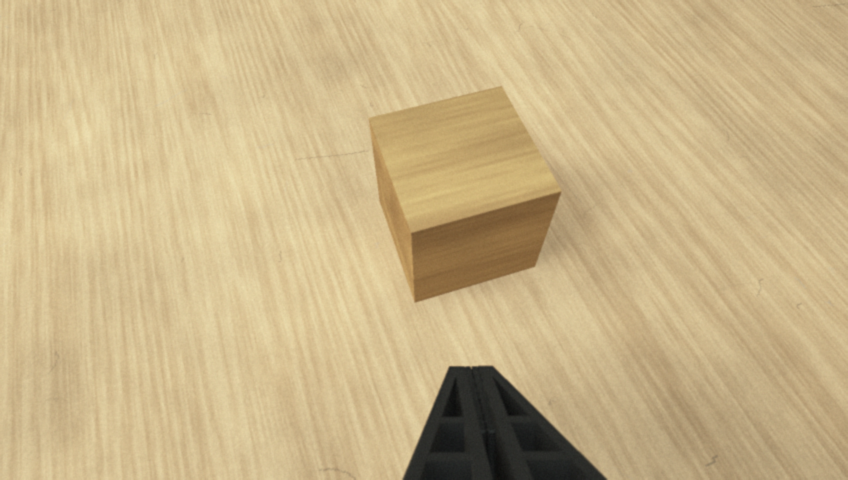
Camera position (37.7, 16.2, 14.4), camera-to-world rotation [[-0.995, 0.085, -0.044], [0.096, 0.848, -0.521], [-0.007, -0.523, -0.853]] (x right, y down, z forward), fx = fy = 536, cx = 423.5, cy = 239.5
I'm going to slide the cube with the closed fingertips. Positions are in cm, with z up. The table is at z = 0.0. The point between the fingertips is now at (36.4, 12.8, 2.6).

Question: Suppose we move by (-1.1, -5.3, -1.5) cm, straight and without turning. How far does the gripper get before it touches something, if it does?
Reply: About 3.5 cm
